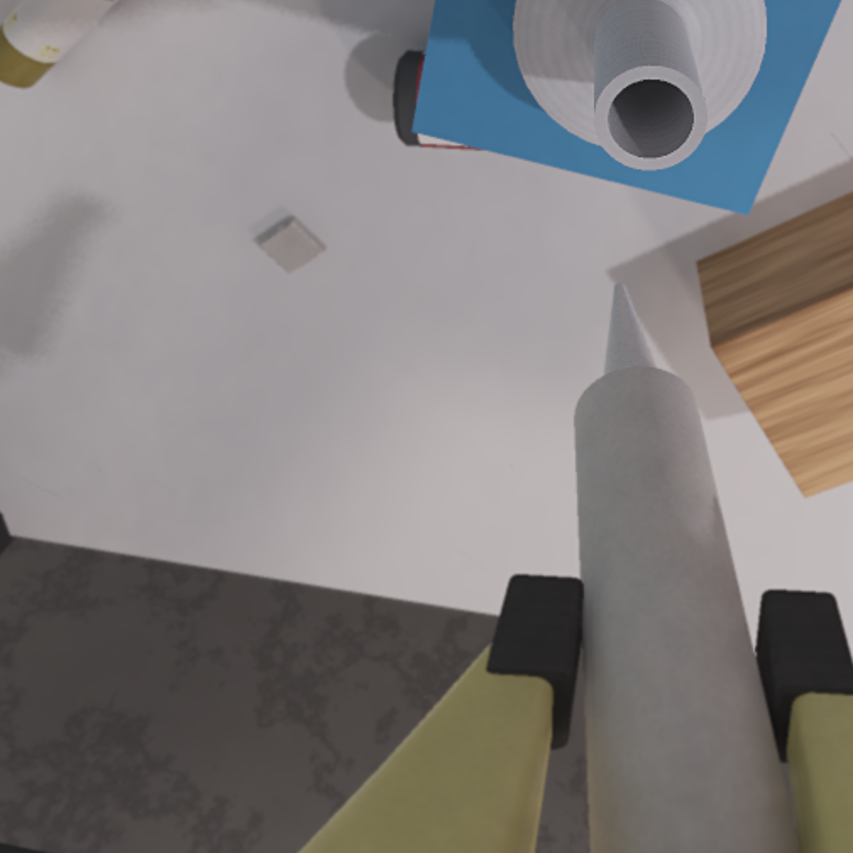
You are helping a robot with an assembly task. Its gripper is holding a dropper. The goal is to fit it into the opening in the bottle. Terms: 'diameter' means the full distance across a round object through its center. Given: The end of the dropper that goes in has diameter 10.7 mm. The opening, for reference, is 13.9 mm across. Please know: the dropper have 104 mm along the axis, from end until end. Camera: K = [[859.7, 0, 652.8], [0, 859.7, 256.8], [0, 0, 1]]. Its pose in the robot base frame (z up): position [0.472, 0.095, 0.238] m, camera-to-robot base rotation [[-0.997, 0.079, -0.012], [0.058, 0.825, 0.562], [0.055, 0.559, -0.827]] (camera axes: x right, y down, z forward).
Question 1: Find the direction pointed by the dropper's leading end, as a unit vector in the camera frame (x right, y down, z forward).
[-0.10, -0.50, 0.86]
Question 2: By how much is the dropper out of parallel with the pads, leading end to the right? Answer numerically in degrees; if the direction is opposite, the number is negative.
-8
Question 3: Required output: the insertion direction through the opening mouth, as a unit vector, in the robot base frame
[0.00, 0.00, -1.00]
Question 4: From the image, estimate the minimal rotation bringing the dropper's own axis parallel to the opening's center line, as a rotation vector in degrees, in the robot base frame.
[-4, 3, 0]
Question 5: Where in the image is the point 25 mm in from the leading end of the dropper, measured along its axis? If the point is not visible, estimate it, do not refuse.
[631, 375]
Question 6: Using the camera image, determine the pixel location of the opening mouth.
[650, 119]
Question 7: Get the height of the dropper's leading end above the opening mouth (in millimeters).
3.5 mm
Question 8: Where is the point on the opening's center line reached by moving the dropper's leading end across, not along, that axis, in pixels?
[652, 129]
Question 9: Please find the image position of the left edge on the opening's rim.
[607, 122]
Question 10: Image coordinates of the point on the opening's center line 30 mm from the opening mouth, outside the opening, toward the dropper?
[662, 216]
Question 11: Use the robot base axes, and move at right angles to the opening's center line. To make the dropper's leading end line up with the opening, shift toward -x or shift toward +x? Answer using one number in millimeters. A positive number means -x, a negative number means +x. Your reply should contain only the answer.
7.6
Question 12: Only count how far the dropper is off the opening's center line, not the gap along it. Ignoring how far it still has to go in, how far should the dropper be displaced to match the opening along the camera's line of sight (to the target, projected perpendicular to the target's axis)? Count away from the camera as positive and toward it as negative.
-30.5 mm
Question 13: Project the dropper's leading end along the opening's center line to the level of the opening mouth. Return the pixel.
[618, 277]
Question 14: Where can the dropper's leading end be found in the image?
[619, 288]
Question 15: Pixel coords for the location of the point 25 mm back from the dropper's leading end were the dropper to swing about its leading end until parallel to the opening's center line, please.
[622, 384]
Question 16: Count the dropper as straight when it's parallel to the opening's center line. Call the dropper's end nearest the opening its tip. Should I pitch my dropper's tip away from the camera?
No.
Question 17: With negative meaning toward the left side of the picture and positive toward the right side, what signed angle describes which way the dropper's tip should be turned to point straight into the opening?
+3°
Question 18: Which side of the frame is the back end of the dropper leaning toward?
Right
